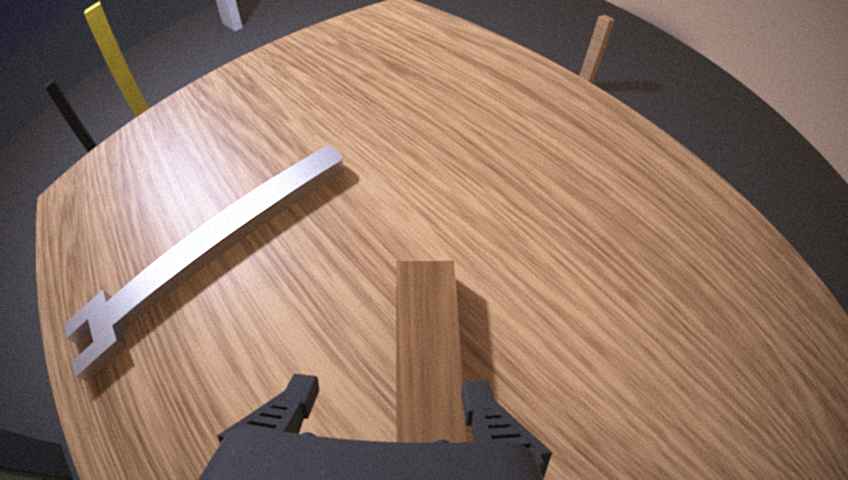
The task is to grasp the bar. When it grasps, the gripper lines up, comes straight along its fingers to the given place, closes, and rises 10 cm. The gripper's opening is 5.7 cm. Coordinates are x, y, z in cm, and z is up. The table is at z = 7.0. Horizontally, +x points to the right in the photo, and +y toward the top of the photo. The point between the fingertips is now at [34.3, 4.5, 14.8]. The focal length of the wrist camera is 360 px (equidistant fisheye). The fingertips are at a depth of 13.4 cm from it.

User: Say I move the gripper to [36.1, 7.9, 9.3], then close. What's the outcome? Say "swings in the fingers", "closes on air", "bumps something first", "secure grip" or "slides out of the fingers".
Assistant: slides out of the fingers

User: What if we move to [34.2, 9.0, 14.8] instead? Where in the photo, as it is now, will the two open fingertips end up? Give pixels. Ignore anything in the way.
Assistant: [328, 285] and [455, 288]

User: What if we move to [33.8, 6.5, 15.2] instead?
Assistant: [310, 333] and [448, 338]

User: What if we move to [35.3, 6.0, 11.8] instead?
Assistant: [355, 367] and [472, 369]

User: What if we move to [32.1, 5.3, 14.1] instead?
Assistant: [276, 364] and [404, 373]

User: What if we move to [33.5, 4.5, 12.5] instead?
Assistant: [314, 392] and [437, 398]

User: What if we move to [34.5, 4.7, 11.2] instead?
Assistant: [339, 393] and [454, 397]

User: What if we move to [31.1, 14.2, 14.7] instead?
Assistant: [286, 197] and [389, 197]

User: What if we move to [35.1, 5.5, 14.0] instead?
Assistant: [342, 367] and [475, 370]
